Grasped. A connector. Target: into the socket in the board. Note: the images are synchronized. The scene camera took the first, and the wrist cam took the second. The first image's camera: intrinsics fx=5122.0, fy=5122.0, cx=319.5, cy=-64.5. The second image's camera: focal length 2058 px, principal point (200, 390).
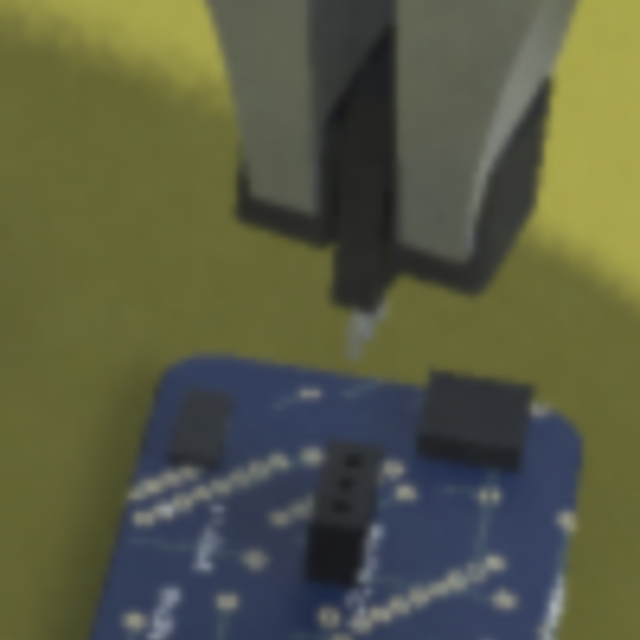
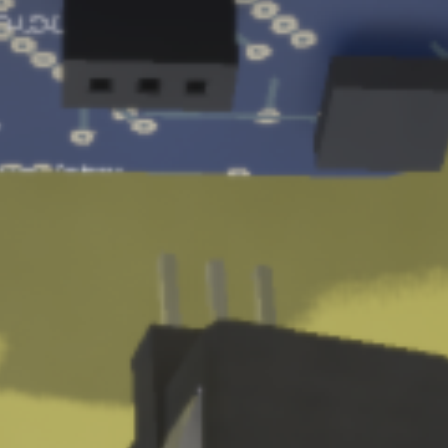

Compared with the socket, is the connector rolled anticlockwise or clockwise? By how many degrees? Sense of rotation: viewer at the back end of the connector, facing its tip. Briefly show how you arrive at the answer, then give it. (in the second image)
Across its tip, its midline runs from (159, 256) to (268, 270)
Matched to the socket, that would run from (156, 264) to (271, 263)
So it's rolled about 13° clockwise
So: clockwise, 13 degrees

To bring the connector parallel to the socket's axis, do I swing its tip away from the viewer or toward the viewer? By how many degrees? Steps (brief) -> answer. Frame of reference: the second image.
If it were straight, the connector would be seen about 57° from end-on
It's seen about 57° from end-on
Its back end leans 57 - 57 = 0°
So: 0 degrees

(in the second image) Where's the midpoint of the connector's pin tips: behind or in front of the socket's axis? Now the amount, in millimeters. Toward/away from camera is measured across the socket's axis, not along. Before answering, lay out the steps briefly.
The second image: tip at (214, 263), socket at (149, 86)
The first image: tip at (367, 336), socket at (347, 483)
Let g be the gap along the axis, d the offset away from the second image's camera, and s the offset to the right in the second image
s ≈ 4.3 mm
In the second image it looks 12.3 mm out along the axis: 0.79 g + 0.61 d - 0.01 s = 12.3
In the first image it looks 0.3 mm across the axis (right is positive): 1.0 d - 0.03 s = 0.3
Solving: g = 15.3 mm, d = 0.4 mm
So: behind, 0.4 mm
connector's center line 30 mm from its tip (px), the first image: (391, 82)
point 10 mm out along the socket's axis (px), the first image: (356, 405)
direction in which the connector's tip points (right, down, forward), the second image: [-0.06, -0.86, 0.50]
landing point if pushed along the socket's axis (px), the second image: (207, 88)
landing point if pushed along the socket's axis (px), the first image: (353, 455)

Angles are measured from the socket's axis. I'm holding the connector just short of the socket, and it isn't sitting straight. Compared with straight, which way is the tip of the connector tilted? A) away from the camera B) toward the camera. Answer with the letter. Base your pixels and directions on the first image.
B

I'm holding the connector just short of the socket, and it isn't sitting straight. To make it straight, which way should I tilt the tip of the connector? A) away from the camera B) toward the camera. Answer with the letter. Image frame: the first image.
A
